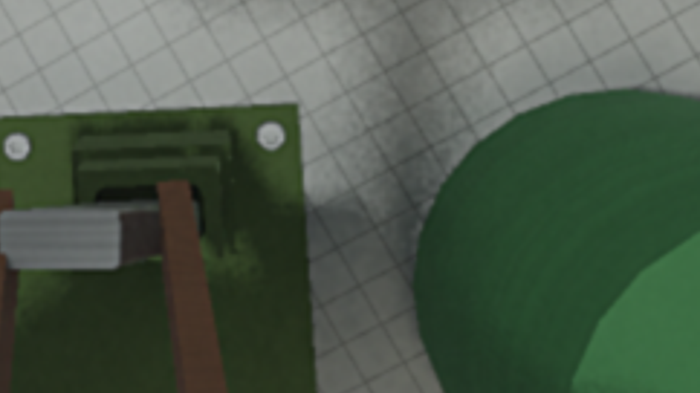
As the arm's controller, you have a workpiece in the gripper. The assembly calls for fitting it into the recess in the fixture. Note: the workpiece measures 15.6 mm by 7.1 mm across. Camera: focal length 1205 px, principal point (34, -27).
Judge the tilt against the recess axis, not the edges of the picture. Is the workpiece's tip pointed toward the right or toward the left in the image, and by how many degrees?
Toward the right, 10°
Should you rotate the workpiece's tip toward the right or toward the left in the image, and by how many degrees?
Toward the left, 10°
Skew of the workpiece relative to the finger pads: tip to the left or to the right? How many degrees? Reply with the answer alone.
15 deg right
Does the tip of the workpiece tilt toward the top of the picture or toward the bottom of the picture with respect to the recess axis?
down
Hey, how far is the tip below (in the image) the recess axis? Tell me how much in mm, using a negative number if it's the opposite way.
0.9
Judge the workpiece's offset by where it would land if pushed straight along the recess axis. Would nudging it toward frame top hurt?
No
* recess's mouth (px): (149, 213)
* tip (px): (152, 223)
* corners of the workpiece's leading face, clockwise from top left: (105, 202), (198, 200), (200, 245), (106, 246)
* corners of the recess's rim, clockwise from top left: (93, 187), (202, 183), (206, 241), (97, 244)
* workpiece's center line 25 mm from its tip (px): (113, 230)
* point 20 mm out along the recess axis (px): (141, 240)
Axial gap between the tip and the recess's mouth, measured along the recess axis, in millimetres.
Unclear when looking along the axis: probably 0 to 7 mm. A side view would settle it.
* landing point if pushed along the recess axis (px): (153, 219)
